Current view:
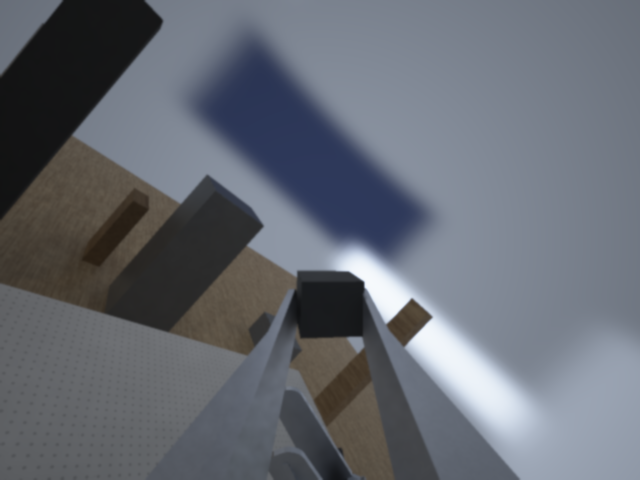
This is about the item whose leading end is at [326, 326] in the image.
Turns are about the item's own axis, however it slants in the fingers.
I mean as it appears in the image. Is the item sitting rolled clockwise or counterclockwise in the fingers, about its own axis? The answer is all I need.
counterclockwise
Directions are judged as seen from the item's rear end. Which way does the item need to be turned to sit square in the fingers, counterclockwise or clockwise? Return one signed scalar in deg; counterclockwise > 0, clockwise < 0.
-10.1
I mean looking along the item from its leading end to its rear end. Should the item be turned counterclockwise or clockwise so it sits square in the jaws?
counterclockwise
